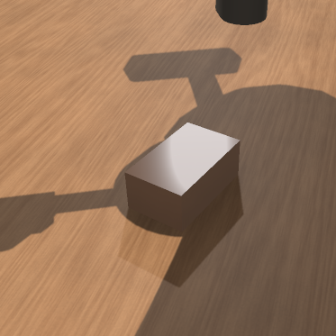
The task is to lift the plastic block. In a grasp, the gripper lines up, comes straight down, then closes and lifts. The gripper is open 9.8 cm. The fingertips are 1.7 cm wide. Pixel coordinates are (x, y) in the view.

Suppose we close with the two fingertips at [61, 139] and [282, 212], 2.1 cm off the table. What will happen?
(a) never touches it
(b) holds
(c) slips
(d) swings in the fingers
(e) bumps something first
a
